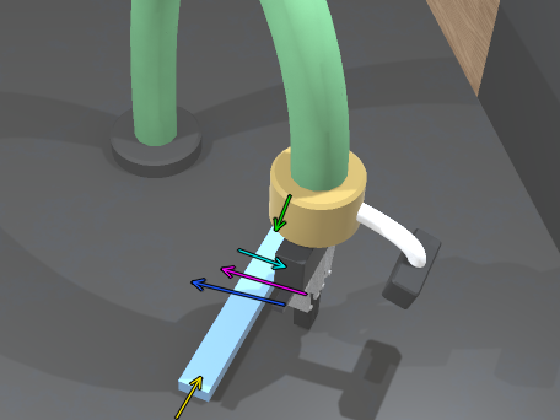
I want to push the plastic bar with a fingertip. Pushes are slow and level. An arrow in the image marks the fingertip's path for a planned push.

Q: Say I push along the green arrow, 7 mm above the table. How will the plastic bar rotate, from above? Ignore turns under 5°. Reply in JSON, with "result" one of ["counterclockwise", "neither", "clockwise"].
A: {"result": "neither"}

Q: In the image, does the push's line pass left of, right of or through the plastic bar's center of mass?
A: Through it

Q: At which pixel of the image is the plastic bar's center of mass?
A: (248, 298)

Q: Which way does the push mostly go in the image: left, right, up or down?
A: down
